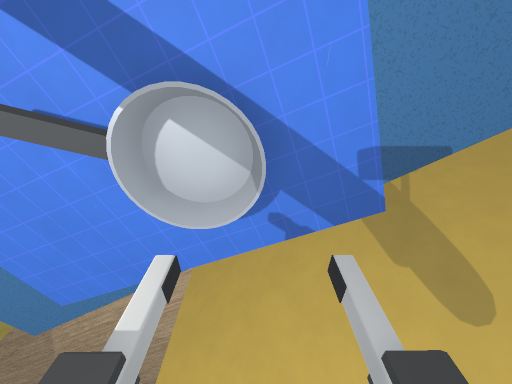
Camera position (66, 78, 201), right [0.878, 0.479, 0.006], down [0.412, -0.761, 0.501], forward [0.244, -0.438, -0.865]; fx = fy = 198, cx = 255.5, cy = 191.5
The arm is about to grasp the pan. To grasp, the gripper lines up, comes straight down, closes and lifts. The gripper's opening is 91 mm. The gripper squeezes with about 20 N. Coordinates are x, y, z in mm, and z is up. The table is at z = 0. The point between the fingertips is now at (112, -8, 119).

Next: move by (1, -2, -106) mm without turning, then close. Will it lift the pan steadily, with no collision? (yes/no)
no

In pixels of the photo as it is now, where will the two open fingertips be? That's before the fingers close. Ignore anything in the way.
(212, 184) and (296, 184)

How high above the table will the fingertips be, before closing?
13 mm
